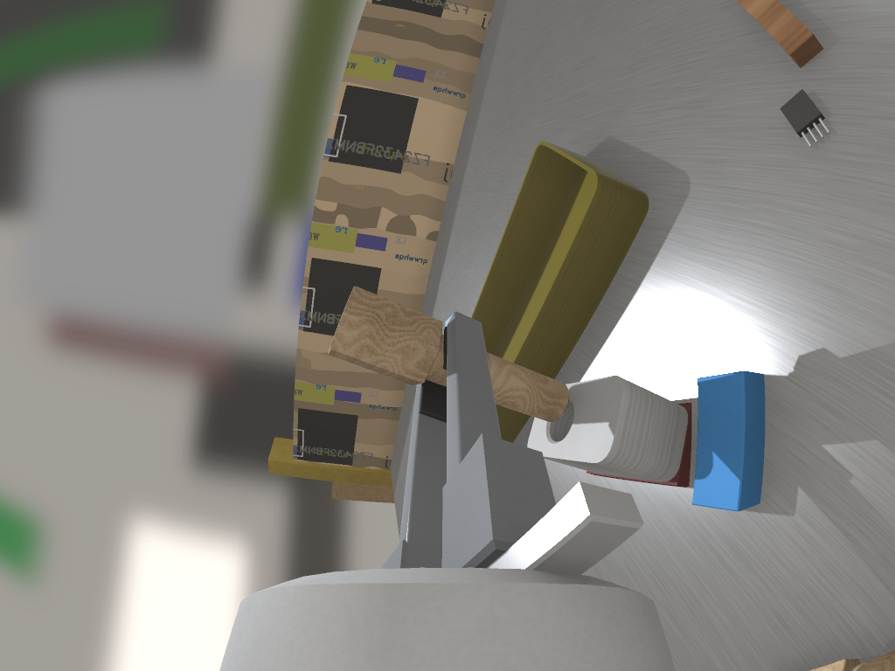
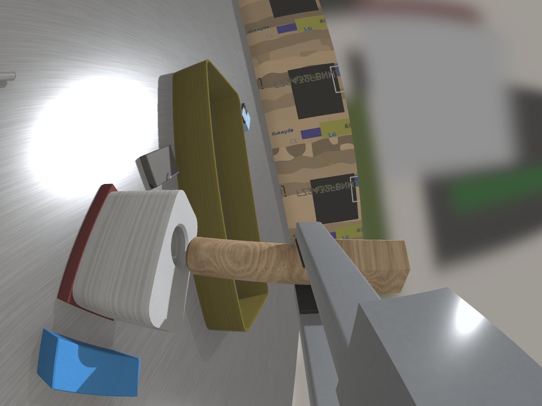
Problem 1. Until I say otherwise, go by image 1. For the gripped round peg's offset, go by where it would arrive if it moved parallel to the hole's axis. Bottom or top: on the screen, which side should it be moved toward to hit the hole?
bottom

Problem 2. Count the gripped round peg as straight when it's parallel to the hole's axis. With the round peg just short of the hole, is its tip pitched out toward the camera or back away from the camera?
Back away from the camera

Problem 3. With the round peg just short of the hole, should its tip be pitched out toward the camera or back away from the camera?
Out toward the camera
